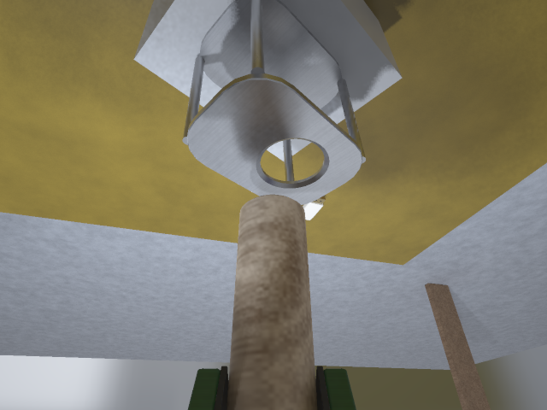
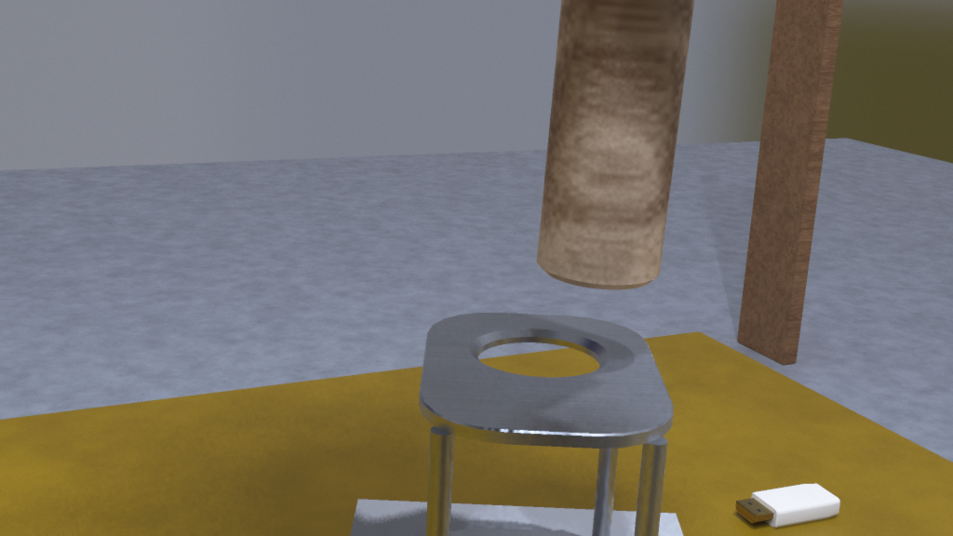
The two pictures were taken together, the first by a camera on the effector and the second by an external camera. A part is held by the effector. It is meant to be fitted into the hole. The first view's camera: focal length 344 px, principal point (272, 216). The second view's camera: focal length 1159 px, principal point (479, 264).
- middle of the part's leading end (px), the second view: (597, 272)
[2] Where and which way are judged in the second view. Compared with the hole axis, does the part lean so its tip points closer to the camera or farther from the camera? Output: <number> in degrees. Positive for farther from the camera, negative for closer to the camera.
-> 1
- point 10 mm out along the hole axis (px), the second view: (542, 311)
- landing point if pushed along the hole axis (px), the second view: (590, 357)
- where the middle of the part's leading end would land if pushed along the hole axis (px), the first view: (270, 175)
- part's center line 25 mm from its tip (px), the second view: (608, 167)
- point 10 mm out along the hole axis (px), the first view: (294, 182)
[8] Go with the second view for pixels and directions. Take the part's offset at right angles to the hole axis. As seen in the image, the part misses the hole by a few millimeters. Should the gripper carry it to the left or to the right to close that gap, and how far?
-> To the left, 12 mm
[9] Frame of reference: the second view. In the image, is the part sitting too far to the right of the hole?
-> Yes
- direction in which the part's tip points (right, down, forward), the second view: [-0.08, 0.95, 0.29]
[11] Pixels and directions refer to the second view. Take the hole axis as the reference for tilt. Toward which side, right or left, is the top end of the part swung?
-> right
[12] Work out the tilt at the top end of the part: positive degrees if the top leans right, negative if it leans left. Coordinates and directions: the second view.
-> +2°
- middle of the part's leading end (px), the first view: (272, 212)
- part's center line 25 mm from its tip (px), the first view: (272, 263)
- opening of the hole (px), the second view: (539, 351)
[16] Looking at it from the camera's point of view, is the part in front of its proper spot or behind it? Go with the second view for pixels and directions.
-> front
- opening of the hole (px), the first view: (292, 165)
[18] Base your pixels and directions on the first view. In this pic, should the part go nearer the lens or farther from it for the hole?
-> Nearer
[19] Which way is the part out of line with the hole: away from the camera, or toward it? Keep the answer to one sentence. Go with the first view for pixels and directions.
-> It is out of line away from the camera.
